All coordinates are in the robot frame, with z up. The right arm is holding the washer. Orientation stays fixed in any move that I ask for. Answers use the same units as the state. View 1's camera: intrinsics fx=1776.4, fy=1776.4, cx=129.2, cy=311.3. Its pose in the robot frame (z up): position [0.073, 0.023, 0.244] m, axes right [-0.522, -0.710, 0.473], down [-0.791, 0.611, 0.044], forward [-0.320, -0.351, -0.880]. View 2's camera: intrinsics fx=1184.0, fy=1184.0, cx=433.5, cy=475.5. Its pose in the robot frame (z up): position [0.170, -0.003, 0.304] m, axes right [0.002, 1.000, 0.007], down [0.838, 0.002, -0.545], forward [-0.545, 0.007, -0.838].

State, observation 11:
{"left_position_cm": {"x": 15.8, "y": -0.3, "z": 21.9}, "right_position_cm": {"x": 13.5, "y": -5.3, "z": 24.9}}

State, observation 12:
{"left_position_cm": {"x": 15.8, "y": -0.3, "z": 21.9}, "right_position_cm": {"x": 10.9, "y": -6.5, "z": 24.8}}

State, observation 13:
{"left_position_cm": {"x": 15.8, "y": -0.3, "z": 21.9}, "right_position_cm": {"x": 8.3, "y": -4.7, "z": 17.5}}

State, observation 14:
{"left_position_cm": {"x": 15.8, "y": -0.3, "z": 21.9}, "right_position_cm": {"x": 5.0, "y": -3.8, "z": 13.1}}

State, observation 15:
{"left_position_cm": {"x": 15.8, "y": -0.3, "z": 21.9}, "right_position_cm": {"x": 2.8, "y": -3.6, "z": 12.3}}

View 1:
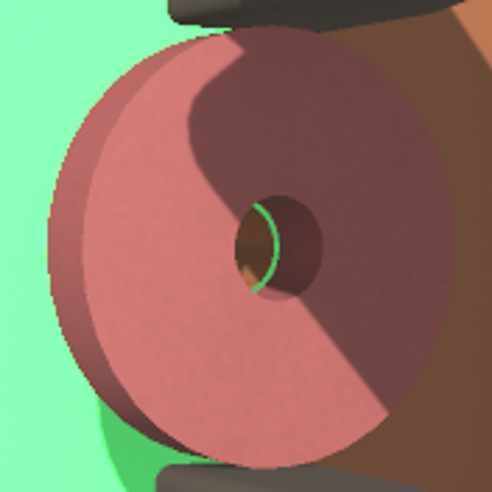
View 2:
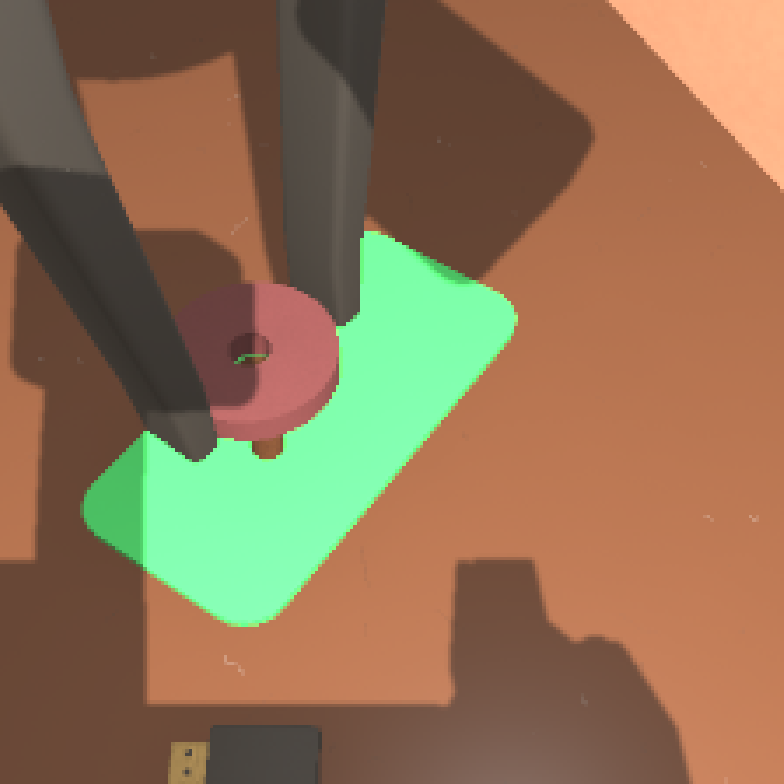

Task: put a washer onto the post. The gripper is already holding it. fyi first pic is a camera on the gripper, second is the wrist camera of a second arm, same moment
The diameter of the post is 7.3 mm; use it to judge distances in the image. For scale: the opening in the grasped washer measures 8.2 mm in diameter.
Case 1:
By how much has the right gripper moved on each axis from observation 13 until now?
{"x": -5.5, "y": 1.1, "z": -5.2}
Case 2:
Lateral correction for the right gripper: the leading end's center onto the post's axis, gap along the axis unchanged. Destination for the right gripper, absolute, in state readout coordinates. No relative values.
{"x": 2.8, "y": -3.6, "z": 12.3}
